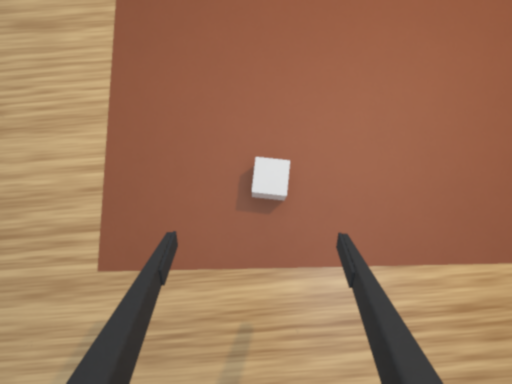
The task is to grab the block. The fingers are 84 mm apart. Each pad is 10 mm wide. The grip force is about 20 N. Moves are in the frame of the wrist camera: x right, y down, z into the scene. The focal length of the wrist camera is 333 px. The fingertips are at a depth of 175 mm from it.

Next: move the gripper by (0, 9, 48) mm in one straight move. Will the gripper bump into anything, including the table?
No

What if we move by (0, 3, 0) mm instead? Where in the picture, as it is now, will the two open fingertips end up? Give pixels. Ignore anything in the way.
(177, 244) and (336, 246)

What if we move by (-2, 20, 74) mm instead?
(198, 250) and (310, 251)

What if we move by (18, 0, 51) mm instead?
(221, 227) and (345, 229)

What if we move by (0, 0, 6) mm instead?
(179, 236) and (334, 238)

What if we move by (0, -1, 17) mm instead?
(184, 232) and (329, 234)

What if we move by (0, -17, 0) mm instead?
(177, 205) and (336, 206)
